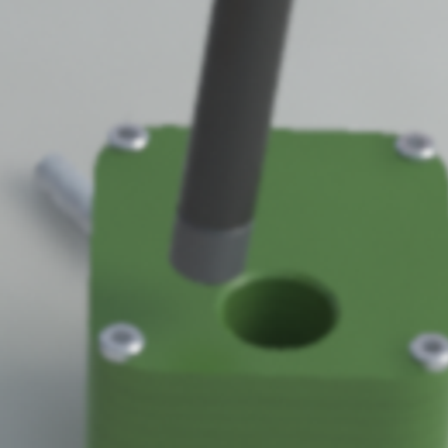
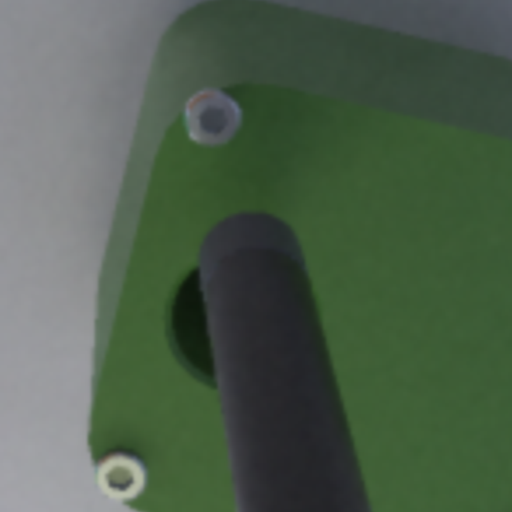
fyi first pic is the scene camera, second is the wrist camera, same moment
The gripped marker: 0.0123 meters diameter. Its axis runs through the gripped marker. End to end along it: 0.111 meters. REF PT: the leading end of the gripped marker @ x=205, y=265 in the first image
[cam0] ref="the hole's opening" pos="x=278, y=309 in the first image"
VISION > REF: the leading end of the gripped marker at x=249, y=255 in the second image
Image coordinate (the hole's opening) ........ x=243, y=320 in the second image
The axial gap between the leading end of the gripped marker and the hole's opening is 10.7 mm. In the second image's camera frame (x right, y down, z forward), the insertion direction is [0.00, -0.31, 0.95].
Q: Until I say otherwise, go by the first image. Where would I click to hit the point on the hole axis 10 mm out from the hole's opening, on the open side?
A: x=281, y=259

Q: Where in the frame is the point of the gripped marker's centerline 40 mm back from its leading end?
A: x=244, y=50

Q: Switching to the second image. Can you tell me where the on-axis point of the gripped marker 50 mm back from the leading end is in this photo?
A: x=297, y=482

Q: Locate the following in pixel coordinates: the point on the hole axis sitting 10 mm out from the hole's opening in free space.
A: x=247, y=349

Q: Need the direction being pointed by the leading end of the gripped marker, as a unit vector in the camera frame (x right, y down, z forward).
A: [-0.04, -0.42, 0.91]

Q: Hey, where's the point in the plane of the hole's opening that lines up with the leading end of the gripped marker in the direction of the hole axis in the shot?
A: x=245, y=227

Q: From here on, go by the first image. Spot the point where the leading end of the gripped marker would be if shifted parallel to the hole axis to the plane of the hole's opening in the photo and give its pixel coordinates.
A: x=203, y=318

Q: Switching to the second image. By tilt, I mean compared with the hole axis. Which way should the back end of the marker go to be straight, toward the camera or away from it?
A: Toward the camera, by 7°.

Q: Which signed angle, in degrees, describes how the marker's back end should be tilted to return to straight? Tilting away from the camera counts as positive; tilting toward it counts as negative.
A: -7°

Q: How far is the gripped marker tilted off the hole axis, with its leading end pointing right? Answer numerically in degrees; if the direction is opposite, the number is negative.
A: -1

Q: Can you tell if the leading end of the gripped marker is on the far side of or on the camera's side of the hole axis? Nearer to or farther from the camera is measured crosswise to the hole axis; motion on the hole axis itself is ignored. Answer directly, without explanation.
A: Camera's side

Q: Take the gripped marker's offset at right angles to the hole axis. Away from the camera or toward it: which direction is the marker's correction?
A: Away from the camera.

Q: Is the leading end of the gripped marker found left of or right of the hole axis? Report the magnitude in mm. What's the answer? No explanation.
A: Right, 2 mm

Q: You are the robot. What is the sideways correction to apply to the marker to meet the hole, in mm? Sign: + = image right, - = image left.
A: -2 mm

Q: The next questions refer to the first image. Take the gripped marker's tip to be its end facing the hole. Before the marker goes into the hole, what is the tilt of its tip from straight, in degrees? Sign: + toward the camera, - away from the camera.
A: +4°

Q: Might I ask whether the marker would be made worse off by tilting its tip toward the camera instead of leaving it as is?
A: Yes
